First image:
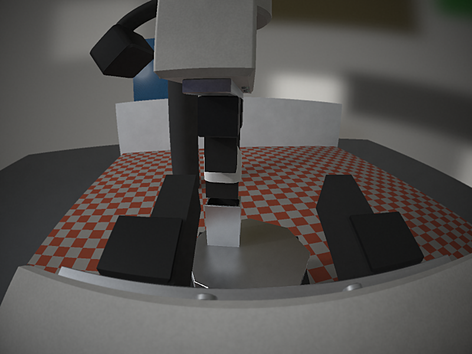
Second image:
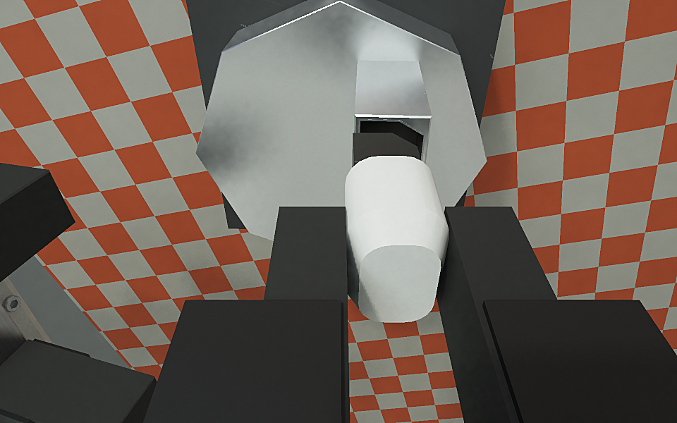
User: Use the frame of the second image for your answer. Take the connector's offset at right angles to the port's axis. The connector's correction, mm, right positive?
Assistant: 2 mm
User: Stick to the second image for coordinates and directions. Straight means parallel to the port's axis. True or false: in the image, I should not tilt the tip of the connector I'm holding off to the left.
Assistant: True
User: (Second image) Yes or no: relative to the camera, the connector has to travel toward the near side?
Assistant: No
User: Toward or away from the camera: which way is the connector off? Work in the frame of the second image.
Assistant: Toward the camera
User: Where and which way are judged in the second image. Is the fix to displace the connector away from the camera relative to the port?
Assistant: Yes
